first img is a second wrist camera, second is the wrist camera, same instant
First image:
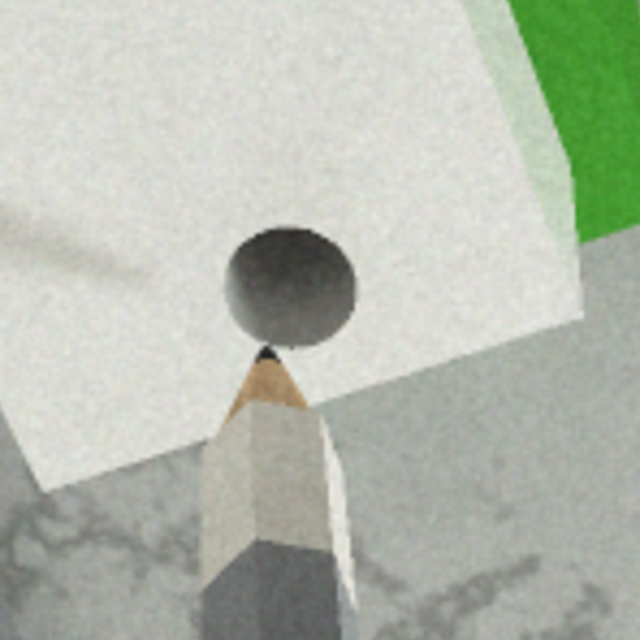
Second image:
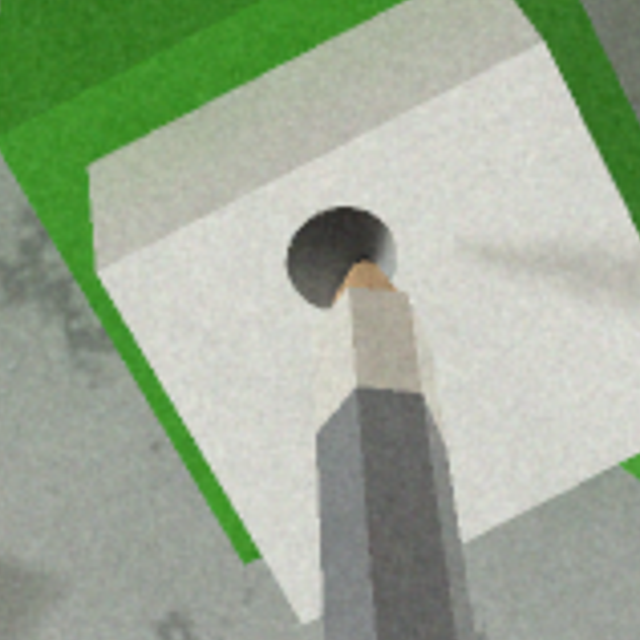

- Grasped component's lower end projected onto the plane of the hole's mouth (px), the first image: [272, 316]
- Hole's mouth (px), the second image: [342, 259]
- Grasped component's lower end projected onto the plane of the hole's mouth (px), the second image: [354, 234]
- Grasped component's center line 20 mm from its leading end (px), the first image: [272, 465]
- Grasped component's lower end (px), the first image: [266, 351]
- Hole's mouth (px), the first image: [290, 288]
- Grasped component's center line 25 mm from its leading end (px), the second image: [373, 364]
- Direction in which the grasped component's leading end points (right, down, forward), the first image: [-0.01, -0.43, 0.91]
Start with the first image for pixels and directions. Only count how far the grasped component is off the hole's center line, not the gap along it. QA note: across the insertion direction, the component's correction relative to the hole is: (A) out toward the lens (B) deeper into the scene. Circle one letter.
A
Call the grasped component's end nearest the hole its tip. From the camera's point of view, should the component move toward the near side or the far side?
Toward the near side.
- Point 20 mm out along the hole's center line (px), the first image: [272, 395]
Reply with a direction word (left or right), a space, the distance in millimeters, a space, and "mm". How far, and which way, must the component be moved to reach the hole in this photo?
right 1 mm
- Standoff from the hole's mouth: 7 mm
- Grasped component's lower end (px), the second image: [363, 258]
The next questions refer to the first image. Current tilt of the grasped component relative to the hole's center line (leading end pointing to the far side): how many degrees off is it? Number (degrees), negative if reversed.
1
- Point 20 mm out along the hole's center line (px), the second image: [368, 336]
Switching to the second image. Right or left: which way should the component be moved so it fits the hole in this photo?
left
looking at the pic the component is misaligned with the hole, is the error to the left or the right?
to the right
